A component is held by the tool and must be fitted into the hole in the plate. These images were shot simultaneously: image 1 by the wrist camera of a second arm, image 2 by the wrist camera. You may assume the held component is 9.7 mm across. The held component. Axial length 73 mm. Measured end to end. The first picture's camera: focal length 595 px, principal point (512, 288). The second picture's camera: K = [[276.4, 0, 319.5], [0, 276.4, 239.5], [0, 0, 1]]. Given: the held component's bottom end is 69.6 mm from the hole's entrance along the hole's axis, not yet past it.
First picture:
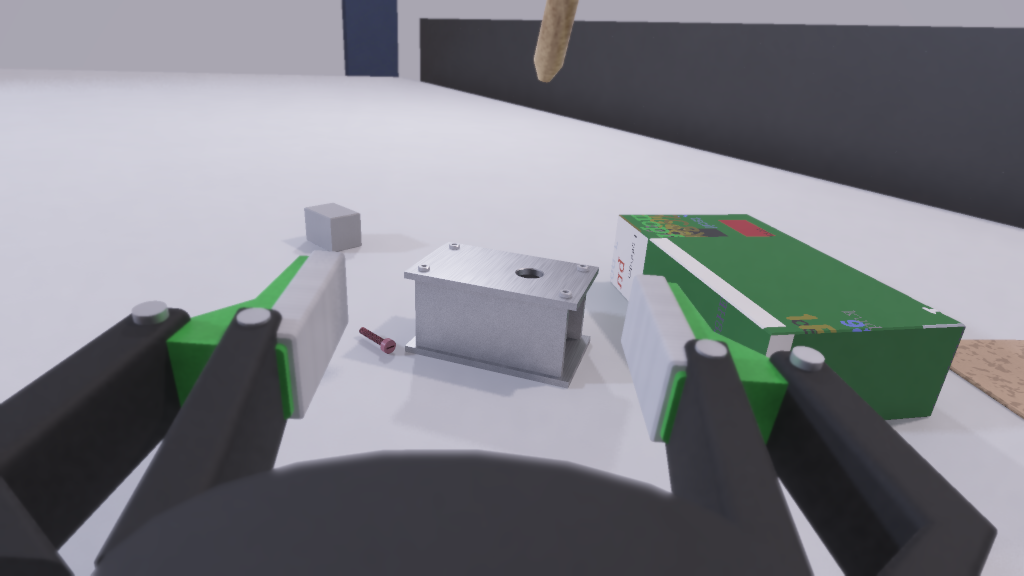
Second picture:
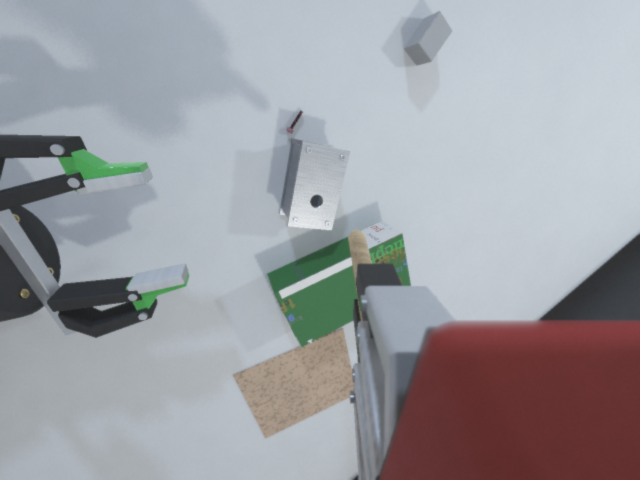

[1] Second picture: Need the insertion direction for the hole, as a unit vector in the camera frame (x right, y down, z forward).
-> [-0.34, -0.38, 0.86]
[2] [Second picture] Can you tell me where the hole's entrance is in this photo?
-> (316, 201)
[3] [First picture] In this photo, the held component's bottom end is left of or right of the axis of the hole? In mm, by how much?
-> 0 mm
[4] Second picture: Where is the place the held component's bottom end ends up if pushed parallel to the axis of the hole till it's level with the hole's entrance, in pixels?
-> (316, 201)
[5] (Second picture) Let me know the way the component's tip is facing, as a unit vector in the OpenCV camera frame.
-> [0.00, -0.55, 0.83]
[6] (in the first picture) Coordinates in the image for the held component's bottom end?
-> (544, 79)
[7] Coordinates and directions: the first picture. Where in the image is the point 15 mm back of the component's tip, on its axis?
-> (554, 34)
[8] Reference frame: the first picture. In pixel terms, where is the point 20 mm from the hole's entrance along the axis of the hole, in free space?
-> (533, 222)
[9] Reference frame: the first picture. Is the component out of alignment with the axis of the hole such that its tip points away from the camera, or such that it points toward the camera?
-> Away
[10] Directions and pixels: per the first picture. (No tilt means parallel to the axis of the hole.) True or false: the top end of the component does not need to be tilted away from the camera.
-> False
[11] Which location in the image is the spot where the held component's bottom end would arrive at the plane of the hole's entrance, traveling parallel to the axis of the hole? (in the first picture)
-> (530, 273)
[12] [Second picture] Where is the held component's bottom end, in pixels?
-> (355, 232)
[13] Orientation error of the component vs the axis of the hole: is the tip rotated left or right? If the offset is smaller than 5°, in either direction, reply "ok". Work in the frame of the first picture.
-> Left
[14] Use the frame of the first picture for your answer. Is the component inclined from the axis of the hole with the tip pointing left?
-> Yes
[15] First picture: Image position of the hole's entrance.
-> (529, 273)
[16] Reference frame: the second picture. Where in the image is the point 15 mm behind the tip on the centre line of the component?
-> (358, 247)
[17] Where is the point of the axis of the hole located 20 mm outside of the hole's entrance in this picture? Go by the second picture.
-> (325, 208)
